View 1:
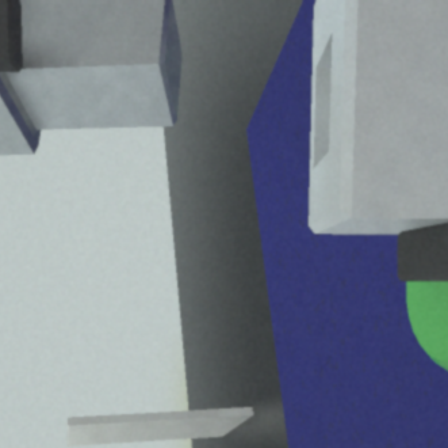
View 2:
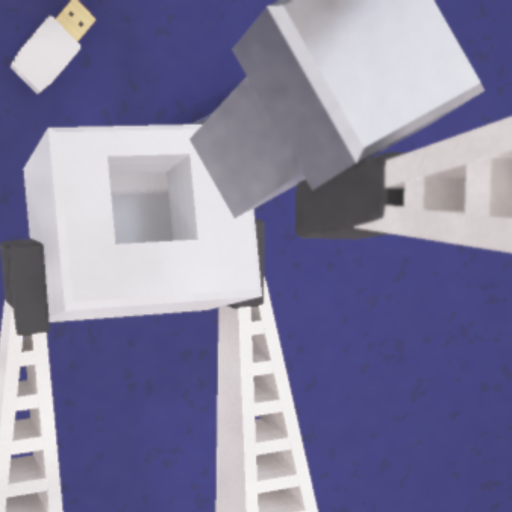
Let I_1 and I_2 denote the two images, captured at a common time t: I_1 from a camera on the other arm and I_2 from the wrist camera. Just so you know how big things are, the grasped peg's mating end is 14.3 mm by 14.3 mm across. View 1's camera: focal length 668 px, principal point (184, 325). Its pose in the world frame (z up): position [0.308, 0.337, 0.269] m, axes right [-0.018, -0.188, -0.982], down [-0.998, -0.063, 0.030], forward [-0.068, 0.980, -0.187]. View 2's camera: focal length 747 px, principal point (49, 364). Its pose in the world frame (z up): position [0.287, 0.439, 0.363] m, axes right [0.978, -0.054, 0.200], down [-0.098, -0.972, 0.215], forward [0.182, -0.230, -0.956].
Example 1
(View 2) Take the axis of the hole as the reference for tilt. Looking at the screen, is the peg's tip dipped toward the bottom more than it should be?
Yes
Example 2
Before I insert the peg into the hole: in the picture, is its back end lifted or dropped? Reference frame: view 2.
Lifted
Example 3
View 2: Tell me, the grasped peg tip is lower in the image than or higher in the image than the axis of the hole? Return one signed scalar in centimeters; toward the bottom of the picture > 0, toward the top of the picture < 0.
-0.06
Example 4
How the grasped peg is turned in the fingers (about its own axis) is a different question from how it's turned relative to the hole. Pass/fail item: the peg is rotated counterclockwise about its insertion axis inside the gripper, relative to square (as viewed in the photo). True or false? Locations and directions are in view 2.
True
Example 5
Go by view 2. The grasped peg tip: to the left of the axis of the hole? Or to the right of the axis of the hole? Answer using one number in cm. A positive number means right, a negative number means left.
0.72
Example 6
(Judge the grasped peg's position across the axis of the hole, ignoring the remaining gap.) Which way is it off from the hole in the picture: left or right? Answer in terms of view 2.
Right
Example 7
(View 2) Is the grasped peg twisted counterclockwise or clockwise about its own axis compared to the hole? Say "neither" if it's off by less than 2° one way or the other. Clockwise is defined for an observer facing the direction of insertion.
counterclockwise
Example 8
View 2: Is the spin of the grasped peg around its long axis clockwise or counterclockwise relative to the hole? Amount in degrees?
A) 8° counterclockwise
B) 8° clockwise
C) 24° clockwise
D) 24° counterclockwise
D
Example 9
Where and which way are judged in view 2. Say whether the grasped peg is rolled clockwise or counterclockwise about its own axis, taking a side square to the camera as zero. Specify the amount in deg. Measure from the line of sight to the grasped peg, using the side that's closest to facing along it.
11° clockwise
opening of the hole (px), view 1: (322, 106)
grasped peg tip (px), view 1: (174, 58)
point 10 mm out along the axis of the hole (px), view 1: (256, 106)
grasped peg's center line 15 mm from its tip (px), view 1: (79, 62)
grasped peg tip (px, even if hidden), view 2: (245, 161)
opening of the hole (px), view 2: (153, 198)
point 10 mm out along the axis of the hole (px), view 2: (173, 183)
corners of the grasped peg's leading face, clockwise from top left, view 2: (193, 143), (257, 109), (297, 179), (233, 214)
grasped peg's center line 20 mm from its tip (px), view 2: (314, 103)
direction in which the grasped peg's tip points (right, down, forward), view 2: [-0.20, 0.12, 0.97]
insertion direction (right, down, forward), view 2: [-0.21, 0.03, 0.98]
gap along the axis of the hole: 2.27 cm
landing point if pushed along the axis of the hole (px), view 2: (189, 197)
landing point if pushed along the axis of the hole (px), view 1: (323, 57)
